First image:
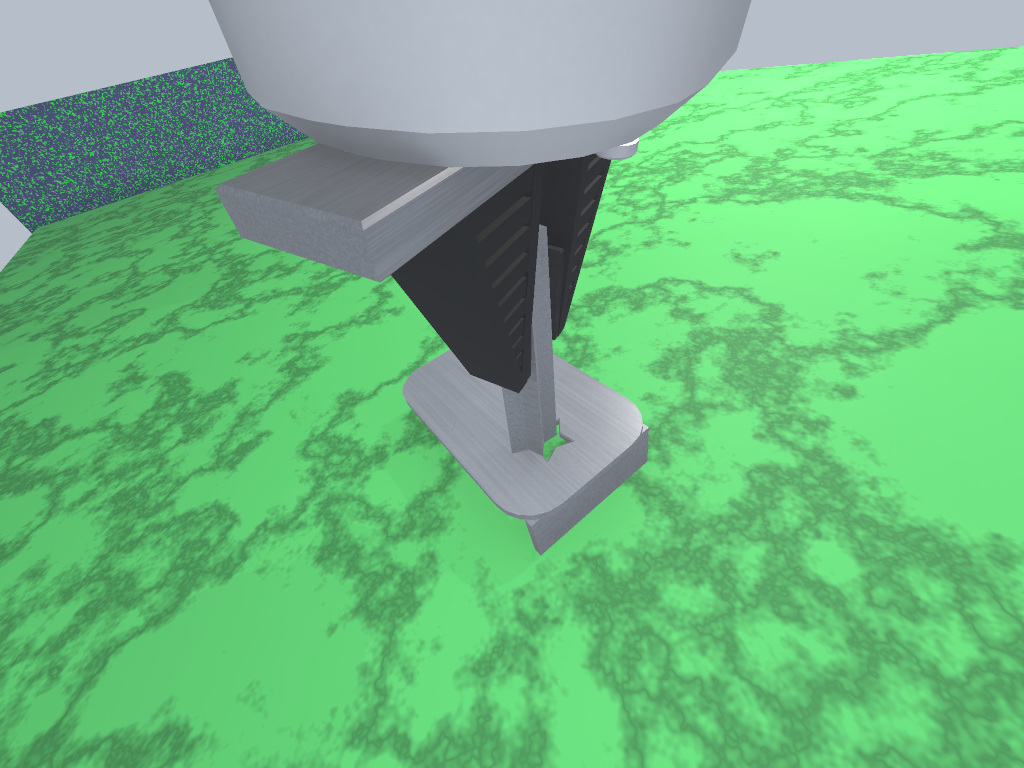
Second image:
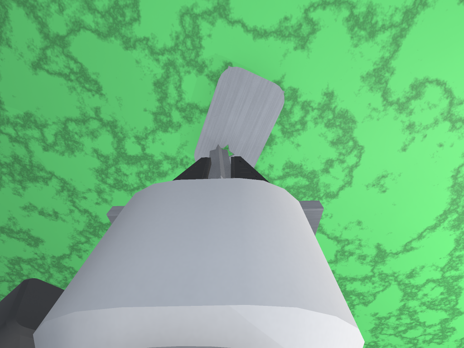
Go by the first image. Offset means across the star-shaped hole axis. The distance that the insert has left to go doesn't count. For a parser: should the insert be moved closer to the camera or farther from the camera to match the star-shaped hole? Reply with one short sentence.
It should be moved farther from the camera.
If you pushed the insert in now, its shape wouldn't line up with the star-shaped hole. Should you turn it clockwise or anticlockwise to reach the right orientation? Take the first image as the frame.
Turn it clockwise.
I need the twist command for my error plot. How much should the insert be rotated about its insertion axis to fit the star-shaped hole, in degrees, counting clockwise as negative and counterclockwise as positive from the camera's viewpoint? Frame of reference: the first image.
-24°
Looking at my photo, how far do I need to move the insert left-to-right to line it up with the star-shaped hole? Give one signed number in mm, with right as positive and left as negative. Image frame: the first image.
+4 mm
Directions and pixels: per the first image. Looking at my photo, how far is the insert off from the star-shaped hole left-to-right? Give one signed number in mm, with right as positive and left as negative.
-4 mm
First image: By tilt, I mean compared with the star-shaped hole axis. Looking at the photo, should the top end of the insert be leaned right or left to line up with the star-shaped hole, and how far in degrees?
Left, 6°
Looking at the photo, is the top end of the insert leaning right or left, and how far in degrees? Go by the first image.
Right, 6°
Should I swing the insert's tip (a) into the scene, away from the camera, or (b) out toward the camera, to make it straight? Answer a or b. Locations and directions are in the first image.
a
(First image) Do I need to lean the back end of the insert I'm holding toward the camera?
Yes.
